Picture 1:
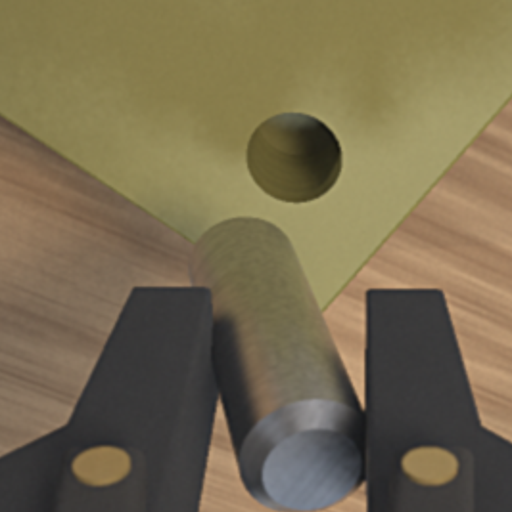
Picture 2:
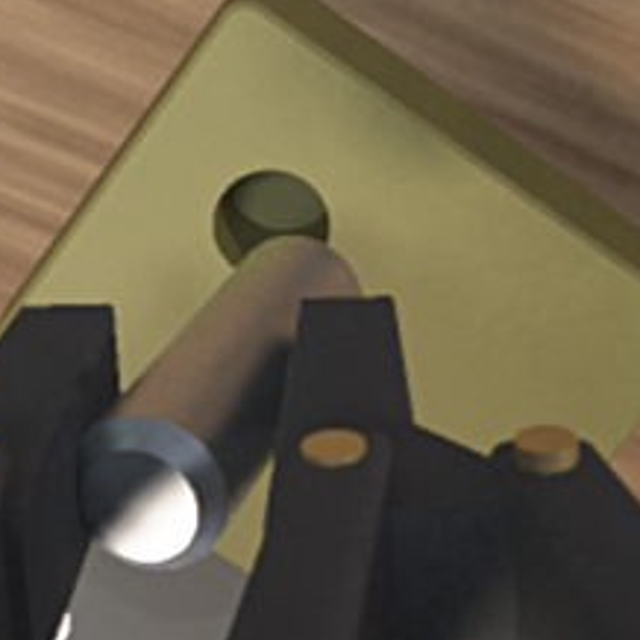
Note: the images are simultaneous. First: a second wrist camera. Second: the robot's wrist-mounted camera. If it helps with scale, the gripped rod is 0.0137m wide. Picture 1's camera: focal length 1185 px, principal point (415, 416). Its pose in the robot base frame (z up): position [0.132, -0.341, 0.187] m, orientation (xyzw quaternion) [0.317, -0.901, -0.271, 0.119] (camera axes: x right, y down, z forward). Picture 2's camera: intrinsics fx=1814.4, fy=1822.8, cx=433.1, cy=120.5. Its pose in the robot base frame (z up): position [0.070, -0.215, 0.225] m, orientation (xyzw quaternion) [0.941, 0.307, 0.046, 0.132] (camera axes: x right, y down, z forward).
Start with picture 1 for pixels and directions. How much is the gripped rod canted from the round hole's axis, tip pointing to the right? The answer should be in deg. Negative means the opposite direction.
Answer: -13

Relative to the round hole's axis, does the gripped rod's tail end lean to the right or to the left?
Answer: right

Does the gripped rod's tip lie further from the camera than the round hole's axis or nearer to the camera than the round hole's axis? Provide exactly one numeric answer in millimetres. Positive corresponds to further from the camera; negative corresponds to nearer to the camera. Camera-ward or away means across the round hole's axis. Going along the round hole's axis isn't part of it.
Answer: 3.4

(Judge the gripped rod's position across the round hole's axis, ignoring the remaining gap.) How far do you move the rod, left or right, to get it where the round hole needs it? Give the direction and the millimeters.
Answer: 5.3 mm right

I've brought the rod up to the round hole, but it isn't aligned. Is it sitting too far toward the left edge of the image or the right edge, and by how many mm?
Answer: The left edge, 5.3 mm

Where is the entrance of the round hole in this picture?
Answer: (294, 158)

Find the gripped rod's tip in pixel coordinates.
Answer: (240, 259)

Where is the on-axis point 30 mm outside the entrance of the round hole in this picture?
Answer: (284, 250)

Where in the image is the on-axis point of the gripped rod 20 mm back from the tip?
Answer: (266, 337)

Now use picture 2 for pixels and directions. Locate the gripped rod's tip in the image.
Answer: (304, 291)

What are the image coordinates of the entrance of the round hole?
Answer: (271, 226)

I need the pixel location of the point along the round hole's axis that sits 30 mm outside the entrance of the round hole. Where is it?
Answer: (247, 324)

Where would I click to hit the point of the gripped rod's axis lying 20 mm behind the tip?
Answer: (242, 371)

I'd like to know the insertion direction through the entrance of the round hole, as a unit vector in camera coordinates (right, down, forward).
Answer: [-0.01, -0.28, 0.96]

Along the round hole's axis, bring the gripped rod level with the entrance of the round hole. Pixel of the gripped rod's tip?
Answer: (319, 205)

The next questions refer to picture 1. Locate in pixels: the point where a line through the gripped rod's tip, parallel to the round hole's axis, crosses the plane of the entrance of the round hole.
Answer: (255, 174)

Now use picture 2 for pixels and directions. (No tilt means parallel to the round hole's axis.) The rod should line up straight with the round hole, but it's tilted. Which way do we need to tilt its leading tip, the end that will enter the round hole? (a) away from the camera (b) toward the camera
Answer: a

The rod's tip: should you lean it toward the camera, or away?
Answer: away

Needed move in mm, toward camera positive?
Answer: -3.8 mm

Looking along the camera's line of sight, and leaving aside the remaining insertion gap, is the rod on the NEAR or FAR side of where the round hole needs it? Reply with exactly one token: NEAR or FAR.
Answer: NEAR
